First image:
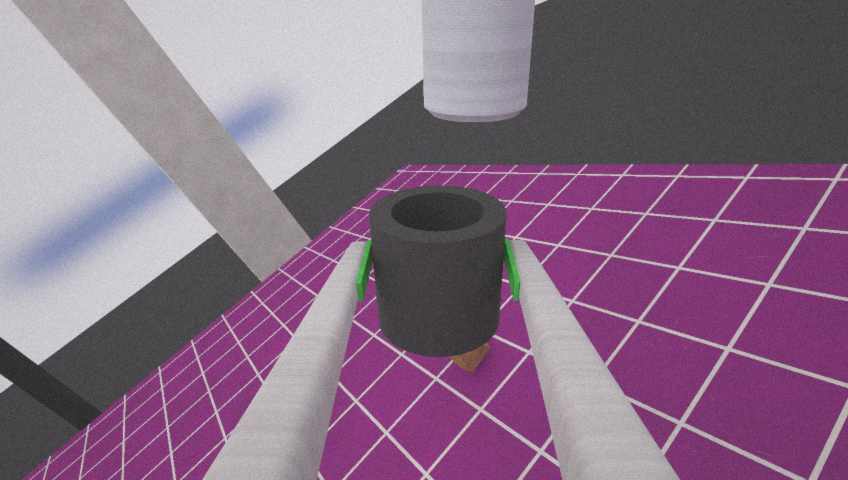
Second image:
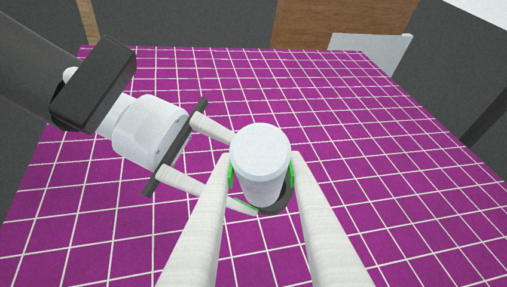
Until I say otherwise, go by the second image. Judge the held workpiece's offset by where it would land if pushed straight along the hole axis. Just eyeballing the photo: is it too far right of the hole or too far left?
It's too far left.
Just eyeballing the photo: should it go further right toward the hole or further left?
It should go further right.
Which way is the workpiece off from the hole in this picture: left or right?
left
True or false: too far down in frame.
True
